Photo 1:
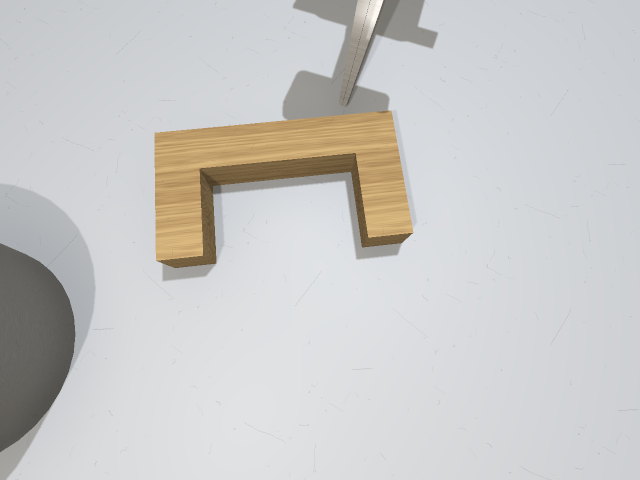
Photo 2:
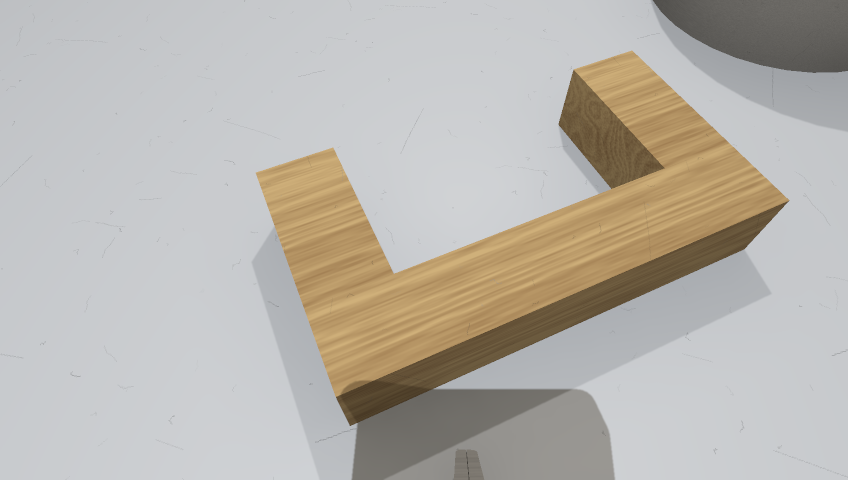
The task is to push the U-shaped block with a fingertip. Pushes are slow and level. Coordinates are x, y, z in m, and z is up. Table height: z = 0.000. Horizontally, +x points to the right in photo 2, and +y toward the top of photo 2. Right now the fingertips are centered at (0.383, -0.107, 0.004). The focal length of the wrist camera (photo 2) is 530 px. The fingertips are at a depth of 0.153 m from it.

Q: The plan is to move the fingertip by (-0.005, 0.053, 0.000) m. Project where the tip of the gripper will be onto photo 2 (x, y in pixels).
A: (444, 294)

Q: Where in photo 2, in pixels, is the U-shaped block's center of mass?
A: (525, 234)

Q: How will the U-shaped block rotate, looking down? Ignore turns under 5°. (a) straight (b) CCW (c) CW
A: c
